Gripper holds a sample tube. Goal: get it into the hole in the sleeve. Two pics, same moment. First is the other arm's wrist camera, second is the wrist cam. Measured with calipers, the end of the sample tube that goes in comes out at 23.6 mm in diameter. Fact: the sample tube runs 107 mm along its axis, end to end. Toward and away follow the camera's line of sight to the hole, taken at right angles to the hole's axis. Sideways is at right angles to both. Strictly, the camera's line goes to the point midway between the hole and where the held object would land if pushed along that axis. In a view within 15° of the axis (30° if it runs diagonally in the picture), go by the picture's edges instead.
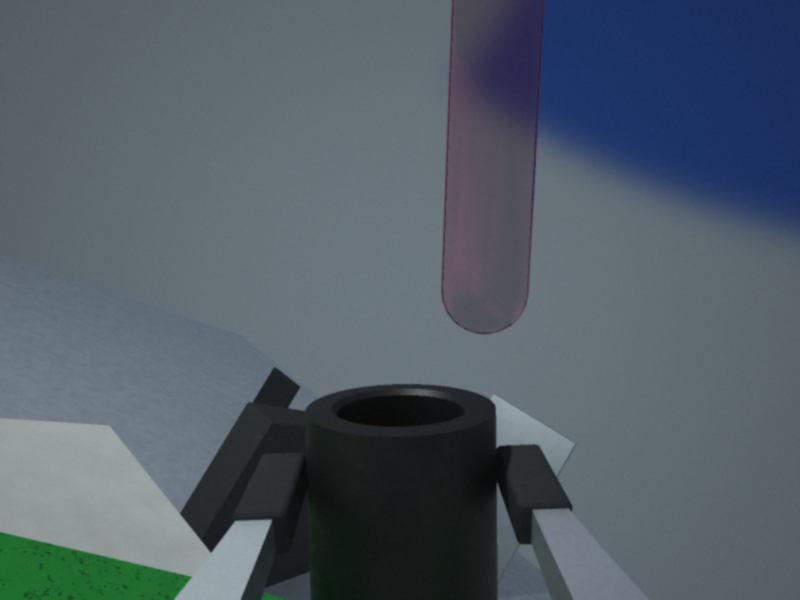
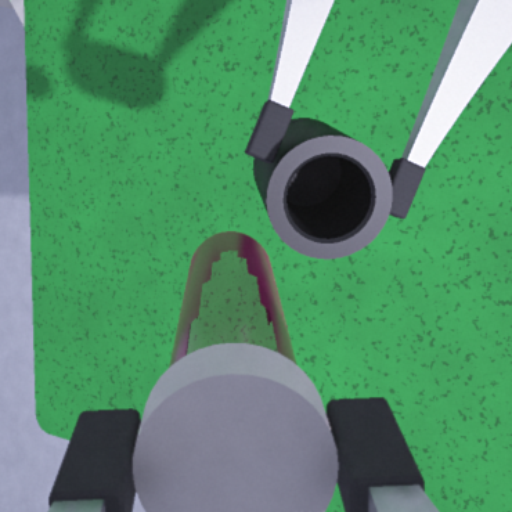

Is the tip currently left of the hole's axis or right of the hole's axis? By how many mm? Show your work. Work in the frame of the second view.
Tip at (230, 261), hole at (329, 199)
Gap along the axis ≈ 11.9 mm
Pushed straight in, it lands at (228, 249)
Its miss has a component of 112.7 px left
Scale that way ≈ 3.14 px/mm
Offset = 112.7 / 3.14 = 35.9 mm
=> Left, 35.9 mm

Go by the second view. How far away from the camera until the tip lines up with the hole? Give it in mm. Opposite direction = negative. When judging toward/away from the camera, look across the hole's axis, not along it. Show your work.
The second view: tip at (230, 261), hole at (329, 199)
The first view: tip at (482, 333), hole at (400, 404)
Let g be the gap along the axis, d the offset away from the second view's camera, and s the offset to the right in the second view
s ≈ -35.9 mm
In the second view it looks -5.0 mm out along the axis: 0.29 g + 0.91 d + 0.29 s = -5.0
In the first view it looks 18.8 mm out along the axis: 0.96 g + 0.18 d - 0.19 s = 18.8
Solving: g = 12.1 mm, d = 2.1 mm
=> -2.1

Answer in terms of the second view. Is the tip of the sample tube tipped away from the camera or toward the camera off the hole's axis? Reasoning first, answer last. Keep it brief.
If it were straight, the sample tube would be seen about 18° from end-on
It's seen about 15° from end-on
Its tail end leans 18 - 15 = 3° toward the camera, so its tip points away from the camera
=> Away

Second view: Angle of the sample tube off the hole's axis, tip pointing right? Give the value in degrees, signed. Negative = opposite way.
0

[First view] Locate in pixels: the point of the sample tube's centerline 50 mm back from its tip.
(490, 146)

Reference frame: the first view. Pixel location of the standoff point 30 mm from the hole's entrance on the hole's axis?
(398, 264)

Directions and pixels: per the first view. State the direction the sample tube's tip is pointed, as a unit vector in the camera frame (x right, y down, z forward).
[-0.03, 1.00, 0.08]

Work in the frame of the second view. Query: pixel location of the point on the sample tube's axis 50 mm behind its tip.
(231, 320)

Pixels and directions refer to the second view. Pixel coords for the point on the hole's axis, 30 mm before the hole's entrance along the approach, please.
(350, 223)

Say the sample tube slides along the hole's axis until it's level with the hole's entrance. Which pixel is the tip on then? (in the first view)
(482, 375)
